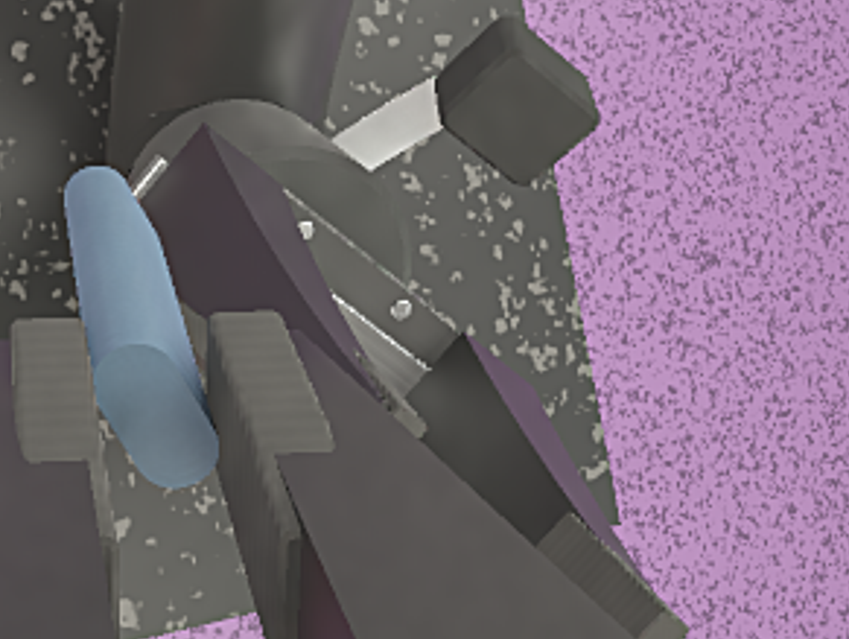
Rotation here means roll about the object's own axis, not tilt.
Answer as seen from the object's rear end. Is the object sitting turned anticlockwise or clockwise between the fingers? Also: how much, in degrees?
29 degrees anticlockwise
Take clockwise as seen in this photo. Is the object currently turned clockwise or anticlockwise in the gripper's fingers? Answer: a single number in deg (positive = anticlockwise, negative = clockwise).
29
